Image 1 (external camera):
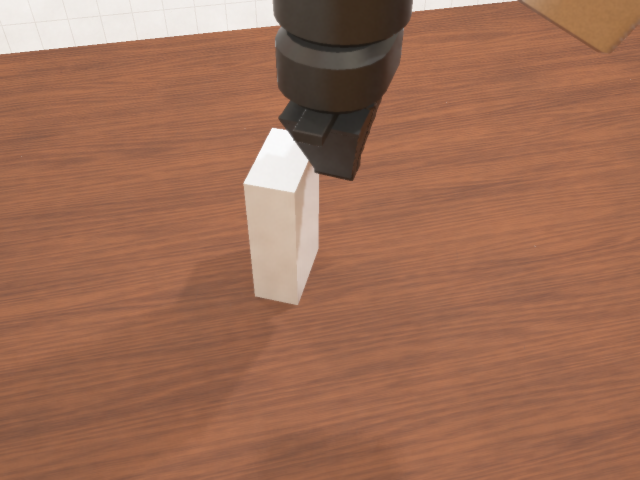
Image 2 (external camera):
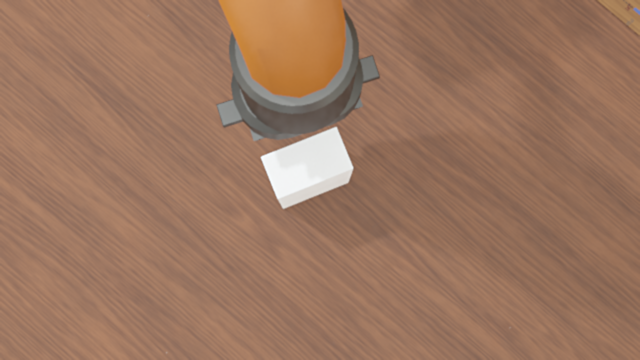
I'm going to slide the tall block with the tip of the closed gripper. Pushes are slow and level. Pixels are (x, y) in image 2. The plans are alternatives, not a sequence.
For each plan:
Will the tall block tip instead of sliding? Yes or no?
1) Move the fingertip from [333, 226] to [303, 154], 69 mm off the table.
Yes
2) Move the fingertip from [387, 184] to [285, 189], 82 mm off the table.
Yes
